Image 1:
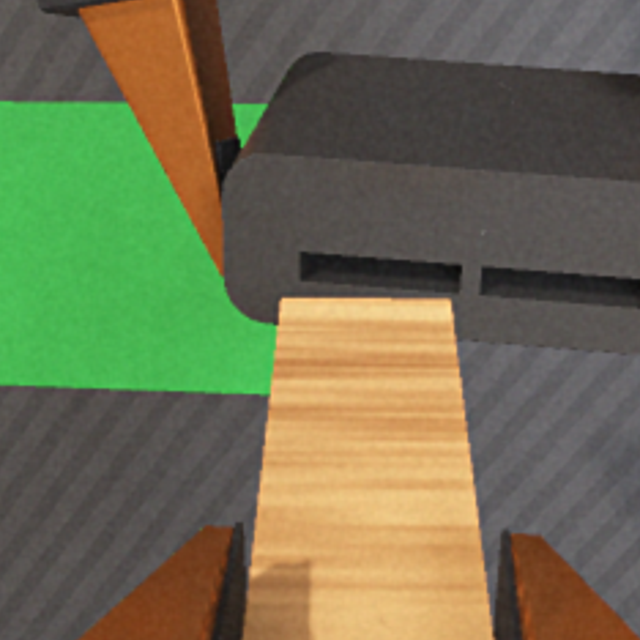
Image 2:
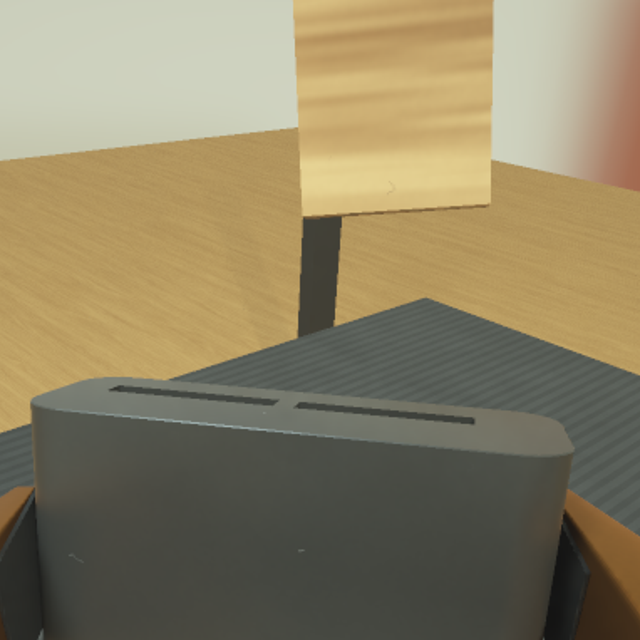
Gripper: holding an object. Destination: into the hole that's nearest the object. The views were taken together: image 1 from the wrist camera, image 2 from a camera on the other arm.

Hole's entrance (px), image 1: (379, 272)
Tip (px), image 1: (365, 306)
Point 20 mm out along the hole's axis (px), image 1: (364, 334)
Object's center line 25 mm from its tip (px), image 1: (366, 408)
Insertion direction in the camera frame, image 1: [0.10, -0.59, 0.80]
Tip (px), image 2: (395, 212)
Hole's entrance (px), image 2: (384, 412)
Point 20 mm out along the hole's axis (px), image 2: (398, 243)
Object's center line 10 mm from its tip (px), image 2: (393, 112)
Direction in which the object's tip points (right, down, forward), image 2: [0.05, 0.96, 0.27]
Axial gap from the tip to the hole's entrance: 23.2 mm
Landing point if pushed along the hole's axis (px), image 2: (377, 421)
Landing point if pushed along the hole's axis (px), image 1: (383, 236)
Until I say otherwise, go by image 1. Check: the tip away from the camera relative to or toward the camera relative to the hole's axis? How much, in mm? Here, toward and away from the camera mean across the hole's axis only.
5.1 mm toward
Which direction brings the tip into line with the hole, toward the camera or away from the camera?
Away
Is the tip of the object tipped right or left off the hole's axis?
Left
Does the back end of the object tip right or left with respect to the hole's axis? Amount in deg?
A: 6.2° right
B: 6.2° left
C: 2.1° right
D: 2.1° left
A
